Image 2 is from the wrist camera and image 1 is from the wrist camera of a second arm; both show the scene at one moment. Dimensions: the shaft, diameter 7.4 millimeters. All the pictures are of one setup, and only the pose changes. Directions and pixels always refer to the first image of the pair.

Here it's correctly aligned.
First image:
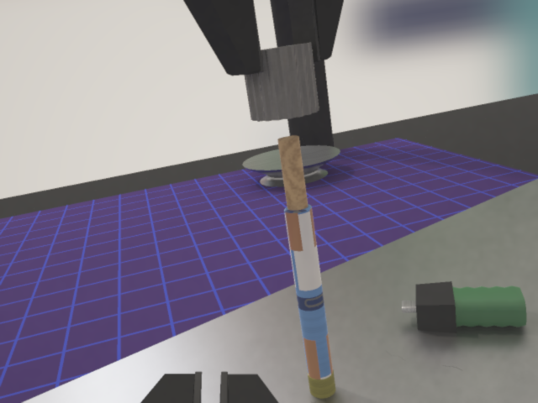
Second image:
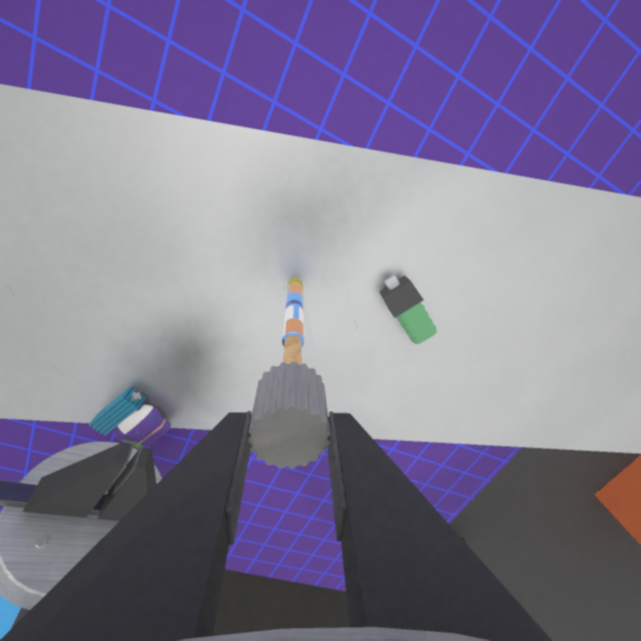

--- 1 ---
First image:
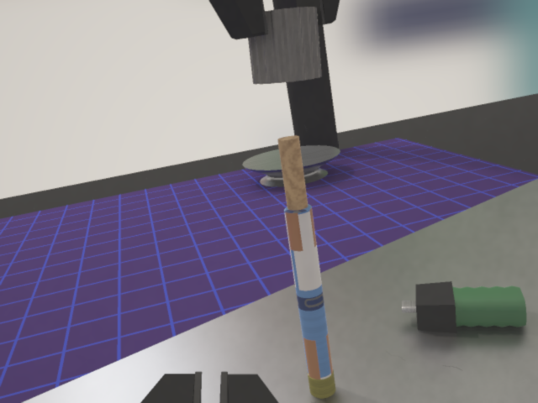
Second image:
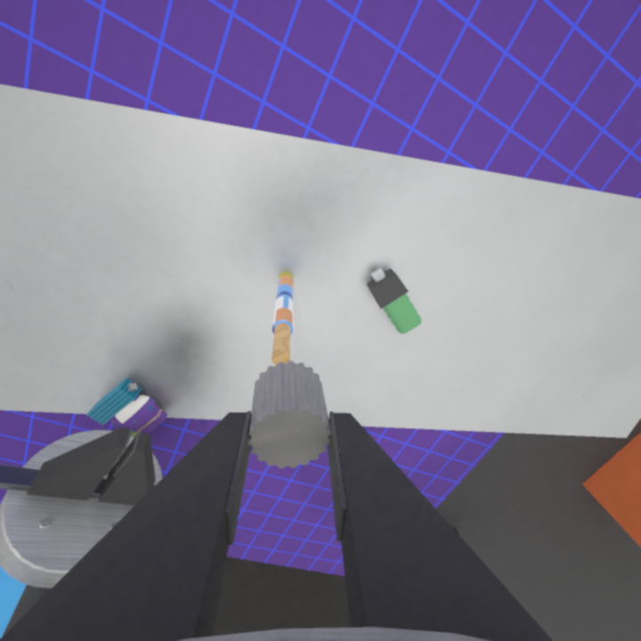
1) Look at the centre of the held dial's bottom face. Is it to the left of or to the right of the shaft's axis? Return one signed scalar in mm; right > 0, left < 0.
+2.3
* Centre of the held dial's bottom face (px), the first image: [287, 80]
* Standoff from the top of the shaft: 19.2 mm

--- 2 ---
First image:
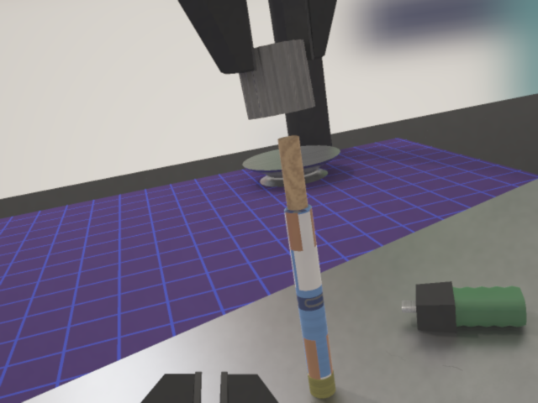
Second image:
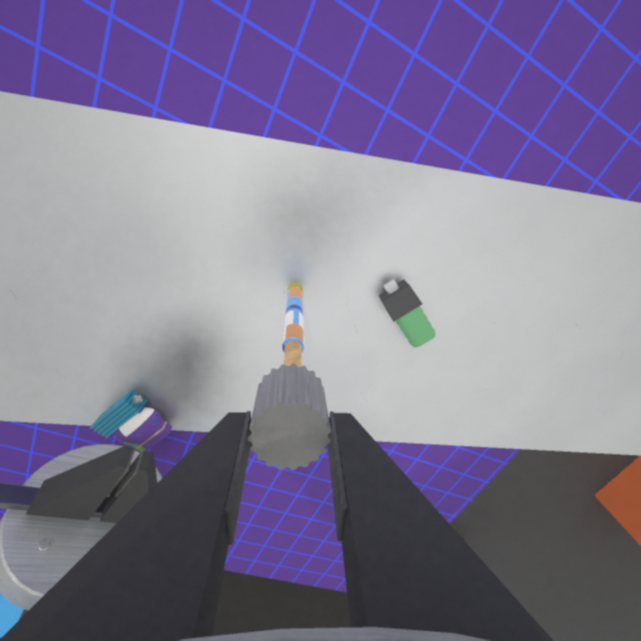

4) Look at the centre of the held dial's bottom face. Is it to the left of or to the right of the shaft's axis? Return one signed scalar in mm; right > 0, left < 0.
-1.1
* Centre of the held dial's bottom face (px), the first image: [281, 112]
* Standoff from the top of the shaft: 8.7 mm

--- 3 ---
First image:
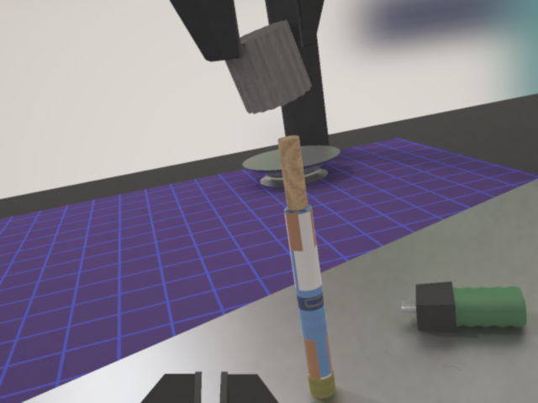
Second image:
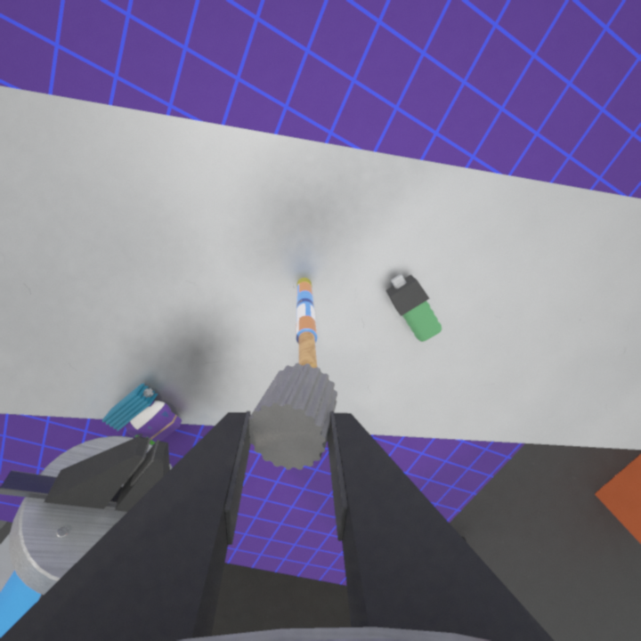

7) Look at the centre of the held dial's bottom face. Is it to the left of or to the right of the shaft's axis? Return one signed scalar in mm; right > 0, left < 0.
-1.3
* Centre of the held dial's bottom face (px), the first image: [278, 98]
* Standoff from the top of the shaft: 13.9 mm

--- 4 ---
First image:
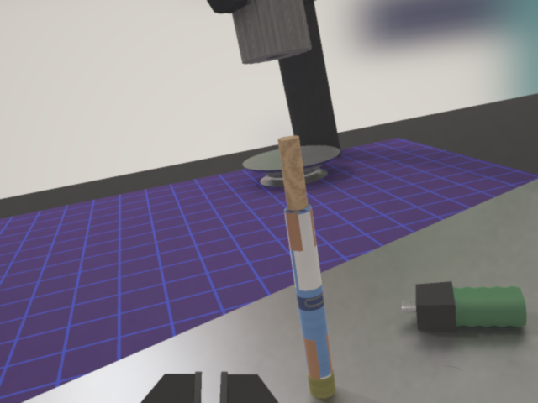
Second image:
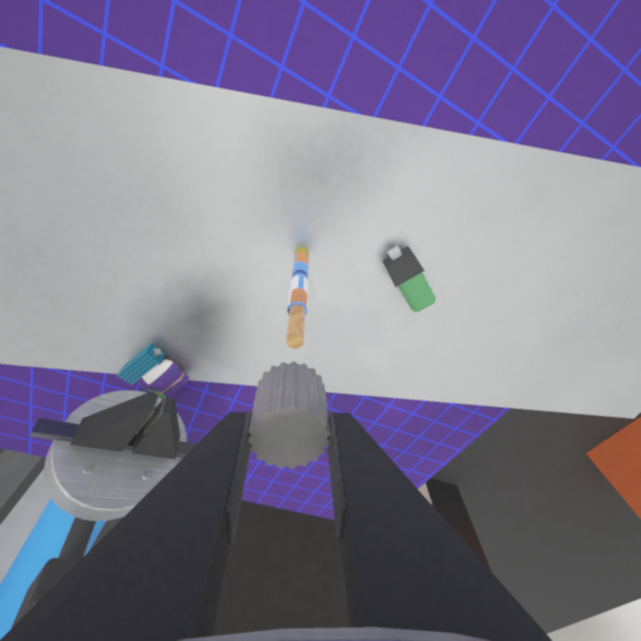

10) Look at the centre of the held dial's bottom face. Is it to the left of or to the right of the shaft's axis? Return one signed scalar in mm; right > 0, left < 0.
0.0
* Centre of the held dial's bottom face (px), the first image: [276, 56]
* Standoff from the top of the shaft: 27.4 mm
